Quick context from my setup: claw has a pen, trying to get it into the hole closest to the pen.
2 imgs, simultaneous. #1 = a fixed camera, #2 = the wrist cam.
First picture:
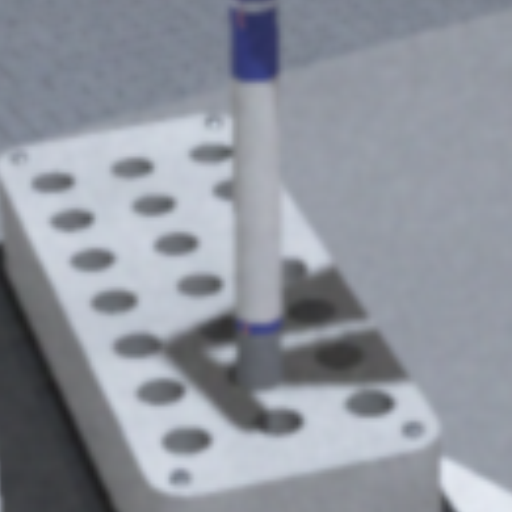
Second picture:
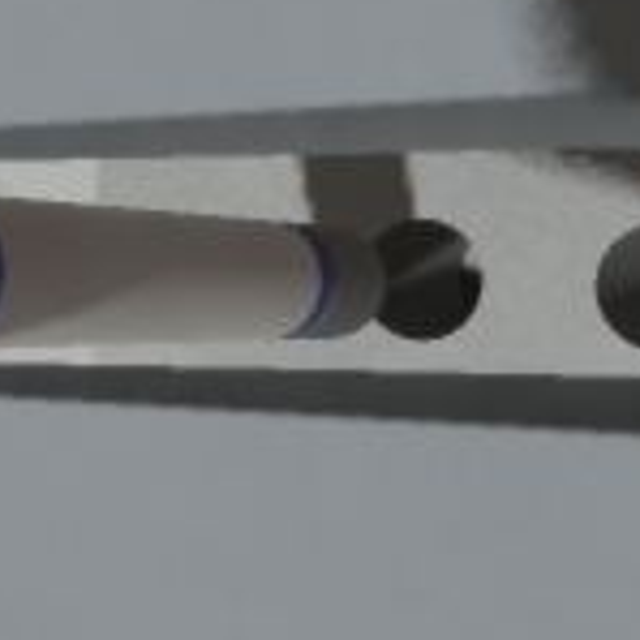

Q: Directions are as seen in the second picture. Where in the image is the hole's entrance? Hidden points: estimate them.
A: (420, 279)
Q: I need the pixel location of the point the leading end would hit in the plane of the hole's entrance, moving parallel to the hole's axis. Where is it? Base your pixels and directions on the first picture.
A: (262, 426)
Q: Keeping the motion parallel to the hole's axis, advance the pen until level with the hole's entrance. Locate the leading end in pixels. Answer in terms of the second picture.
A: (379, 281)
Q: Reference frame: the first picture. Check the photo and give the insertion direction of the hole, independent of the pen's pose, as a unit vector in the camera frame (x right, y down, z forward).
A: [0.07, 0.87, 0.49]
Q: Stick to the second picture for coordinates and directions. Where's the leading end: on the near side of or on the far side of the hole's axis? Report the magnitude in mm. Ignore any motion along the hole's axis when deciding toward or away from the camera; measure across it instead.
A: 3.2 mm to the far side
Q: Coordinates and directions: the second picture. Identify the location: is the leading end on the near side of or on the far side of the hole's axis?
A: far side
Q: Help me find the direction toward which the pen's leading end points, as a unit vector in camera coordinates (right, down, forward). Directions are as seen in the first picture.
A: [0.04, 0.88, 0.47]
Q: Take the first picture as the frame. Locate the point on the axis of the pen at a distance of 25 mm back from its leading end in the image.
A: (257, 261)
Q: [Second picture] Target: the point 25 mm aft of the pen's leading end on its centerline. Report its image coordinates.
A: (203, 278)
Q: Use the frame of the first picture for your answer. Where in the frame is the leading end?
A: (259, 383)
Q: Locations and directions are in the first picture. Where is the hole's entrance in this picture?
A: (278, 422)
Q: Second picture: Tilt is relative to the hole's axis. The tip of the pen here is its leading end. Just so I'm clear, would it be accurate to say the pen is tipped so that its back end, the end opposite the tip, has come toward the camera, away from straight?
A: Yes
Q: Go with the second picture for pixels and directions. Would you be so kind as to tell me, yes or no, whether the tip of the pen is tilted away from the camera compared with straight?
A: Yes
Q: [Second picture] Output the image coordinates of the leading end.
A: (334, 282)
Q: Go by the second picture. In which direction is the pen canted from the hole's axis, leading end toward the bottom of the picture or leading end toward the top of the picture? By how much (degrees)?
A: 1 degree down
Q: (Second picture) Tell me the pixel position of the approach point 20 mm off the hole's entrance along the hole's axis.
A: (320, 281)
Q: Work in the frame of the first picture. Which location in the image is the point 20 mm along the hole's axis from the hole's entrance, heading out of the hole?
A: (273, 328)
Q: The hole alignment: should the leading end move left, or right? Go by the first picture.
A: right
